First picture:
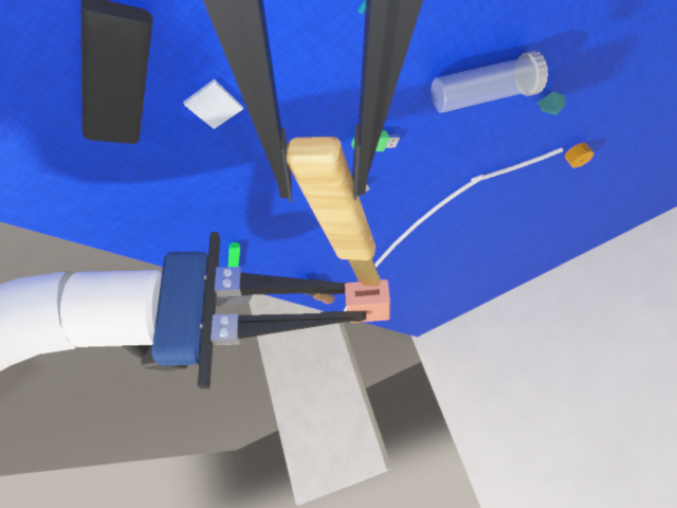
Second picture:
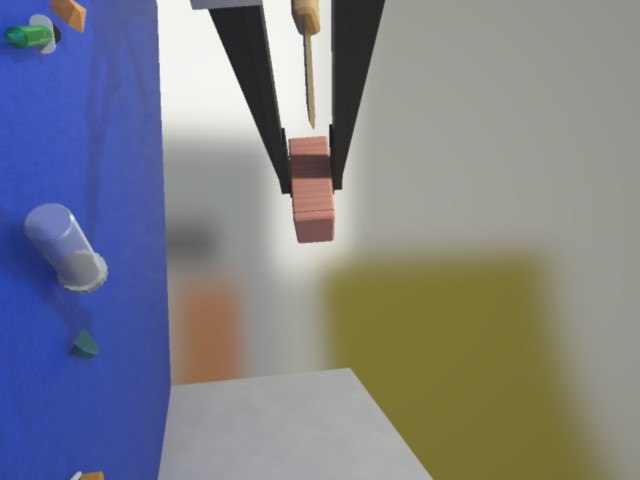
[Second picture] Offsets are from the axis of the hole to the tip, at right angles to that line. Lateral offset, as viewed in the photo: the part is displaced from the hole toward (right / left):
Right

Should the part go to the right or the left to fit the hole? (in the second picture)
It should go to the left.

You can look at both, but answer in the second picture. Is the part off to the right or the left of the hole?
It's off to the right.

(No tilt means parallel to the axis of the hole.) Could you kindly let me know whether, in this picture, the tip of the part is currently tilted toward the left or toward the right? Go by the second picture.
The tip is tilted toward the left.

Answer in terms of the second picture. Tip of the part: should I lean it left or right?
Right.

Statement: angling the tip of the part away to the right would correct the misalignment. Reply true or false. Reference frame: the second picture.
true

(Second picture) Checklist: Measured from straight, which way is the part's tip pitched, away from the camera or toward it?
The tip is pitched 7° away from the camera.

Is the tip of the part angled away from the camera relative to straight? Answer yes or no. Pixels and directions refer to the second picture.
yes

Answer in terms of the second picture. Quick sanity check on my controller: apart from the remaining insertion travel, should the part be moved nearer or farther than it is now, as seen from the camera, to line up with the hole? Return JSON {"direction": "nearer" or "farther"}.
{"direction": "nearer"}

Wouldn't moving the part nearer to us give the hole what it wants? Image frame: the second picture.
Yes
